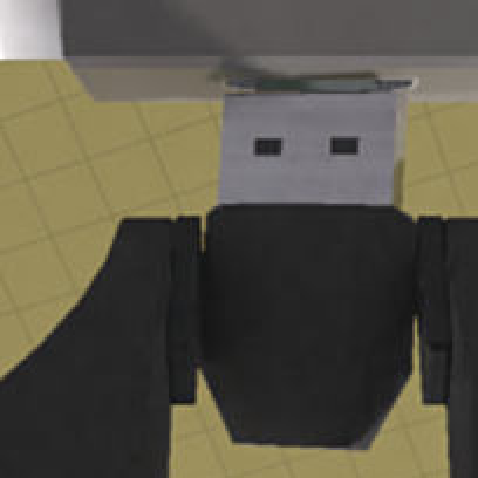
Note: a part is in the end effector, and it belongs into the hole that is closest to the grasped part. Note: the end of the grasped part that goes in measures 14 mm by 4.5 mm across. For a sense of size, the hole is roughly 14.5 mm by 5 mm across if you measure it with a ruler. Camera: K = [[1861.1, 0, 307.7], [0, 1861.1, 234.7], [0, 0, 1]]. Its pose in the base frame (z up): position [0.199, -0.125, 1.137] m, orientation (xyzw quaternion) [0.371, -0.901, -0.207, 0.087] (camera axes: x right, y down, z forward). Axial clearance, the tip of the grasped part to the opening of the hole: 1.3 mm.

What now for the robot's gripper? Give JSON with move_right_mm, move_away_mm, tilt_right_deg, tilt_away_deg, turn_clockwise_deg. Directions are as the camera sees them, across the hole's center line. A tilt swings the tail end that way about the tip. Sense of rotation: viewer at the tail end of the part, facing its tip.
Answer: {"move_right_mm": 0.0, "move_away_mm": 1.5, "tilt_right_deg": 3, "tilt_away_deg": 2, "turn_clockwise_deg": 20}
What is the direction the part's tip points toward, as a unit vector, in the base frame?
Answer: [0.55, -0.63, -0.55]
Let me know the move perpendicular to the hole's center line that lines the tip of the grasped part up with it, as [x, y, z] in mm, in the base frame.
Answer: [-0.6, 0.5, -1.3]
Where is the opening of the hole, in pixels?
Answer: [319, 84]
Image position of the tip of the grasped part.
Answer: [318, 97]
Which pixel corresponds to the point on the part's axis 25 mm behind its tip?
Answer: [301, 422]
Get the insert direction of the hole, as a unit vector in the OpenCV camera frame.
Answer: [0.00, -1.00, 0.10]
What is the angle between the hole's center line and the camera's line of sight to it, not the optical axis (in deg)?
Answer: 80°
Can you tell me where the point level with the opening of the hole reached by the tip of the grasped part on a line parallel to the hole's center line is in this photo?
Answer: [318, 81]
